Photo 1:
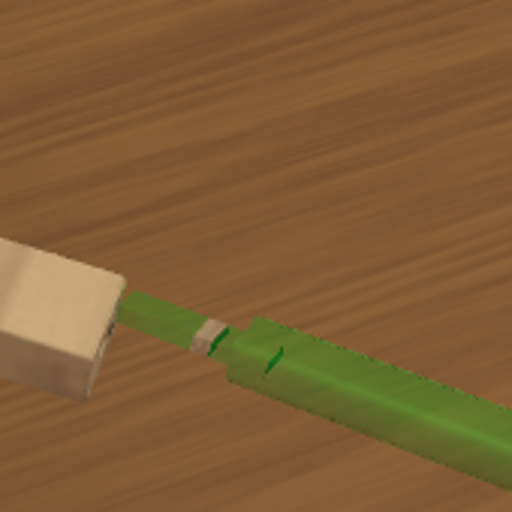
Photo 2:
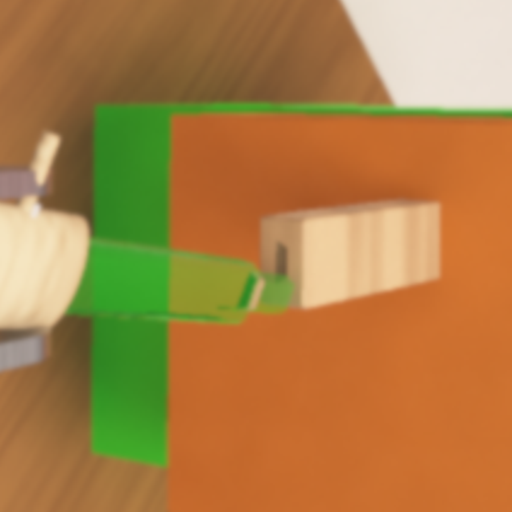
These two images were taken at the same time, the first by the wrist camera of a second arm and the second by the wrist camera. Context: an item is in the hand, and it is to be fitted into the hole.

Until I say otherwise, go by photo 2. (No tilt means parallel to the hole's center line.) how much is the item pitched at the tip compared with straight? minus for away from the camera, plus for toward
-10°
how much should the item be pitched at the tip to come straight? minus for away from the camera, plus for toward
+10°
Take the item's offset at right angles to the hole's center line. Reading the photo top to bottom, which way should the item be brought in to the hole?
Toward the top
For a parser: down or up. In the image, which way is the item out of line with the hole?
down
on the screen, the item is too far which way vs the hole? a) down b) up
a
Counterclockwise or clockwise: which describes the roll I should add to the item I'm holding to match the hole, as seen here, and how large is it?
Counterclockwise, 16°.
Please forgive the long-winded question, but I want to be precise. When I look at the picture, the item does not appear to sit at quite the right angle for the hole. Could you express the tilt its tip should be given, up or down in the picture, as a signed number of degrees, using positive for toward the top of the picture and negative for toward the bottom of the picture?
+8°
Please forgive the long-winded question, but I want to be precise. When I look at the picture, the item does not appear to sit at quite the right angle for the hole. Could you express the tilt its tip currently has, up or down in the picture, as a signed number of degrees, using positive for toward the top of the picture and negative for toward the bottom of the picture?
-8°
